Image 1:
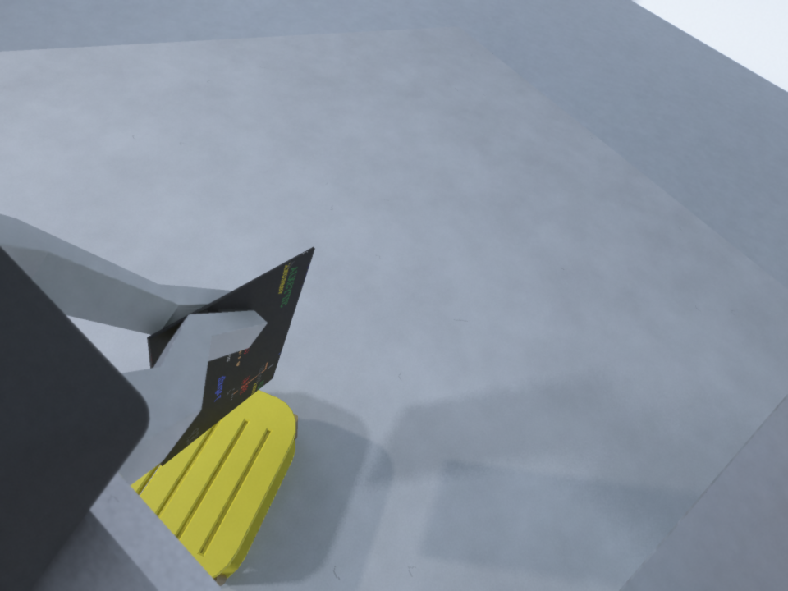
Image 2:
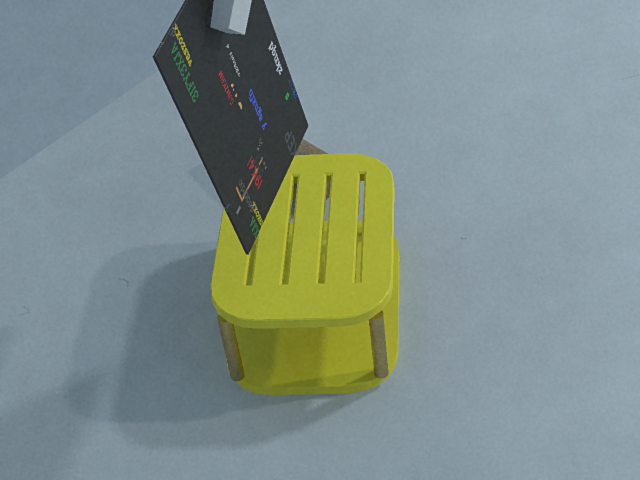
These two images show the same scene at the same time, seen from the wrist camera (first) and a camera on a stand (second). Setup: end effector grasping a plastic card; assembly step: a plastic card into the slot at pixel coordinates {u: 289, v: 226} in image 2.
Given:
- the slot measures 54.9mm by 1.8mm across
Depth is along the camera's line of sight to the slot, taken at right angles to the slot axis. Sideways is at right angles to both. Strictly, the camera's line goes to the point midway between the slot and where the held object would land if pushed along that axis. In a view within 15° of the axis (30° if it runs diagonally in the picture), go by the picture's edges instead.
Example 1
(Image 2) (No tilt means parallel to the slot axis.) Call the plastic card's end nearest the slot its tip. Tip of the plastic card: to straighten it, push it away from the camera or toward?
Toward

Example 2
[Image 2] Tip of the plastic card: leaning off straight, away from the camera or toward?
Away

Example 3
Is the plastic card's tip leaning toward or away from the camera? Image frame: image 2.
It's leaning away from the camera.

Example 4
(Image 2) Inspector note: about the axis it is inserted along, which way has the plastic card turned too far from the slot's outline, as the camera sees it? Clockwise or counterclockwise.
clockwise

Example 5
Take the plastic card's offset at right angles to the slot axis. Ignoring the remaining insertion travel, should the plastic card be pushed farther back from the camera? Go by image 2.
Yes.

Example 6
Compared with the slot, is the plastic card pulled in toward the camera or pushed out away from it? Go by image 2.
Pulled in

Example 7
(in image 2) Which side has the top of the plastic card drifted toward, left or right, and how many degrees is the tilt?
Left, 9°

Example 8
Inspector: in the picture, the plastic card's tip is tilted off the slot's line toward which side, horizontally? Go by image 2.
Right
